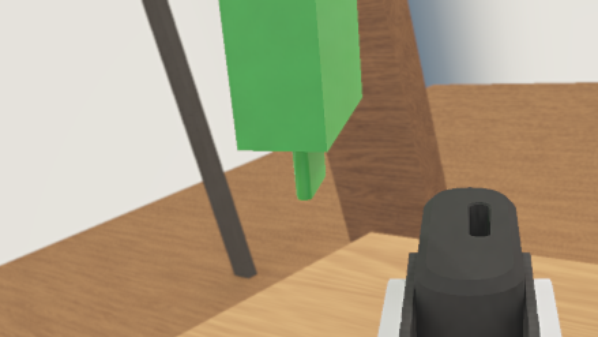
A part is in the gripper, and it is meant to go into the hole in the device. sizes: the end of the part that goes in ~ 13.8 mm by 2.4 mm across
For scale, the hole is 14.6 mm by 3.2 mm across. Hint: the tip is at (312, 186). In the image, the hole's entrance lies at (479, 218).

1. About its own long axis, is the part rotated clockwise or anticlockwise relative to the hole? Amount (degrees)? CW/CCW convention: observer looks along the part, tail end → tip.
clockwise, 2°
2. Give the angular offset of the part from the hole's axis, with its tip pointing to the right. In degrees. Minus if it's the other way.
0
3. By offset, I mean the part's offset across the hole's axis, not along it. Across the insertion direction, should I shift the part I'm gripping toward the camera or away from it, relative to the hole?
I should shift it toward the camera.
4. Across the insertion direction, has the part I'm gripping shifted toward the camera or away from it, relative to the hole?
It has shifted away from the camera.
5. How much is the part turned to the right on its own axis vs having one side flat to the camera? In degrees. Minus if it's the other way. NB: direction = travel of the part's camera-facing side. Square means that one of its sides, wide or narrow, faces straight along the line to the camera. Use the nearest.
-13
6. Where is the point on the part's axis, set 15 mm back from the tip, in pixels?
(303, 92)
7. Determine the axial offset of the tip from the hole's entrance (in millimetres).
2.2 mm
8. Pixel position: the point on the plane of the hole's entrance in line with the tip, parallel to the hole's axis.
(313, 200)
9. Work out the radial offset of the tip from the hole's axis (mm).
28.1 mm
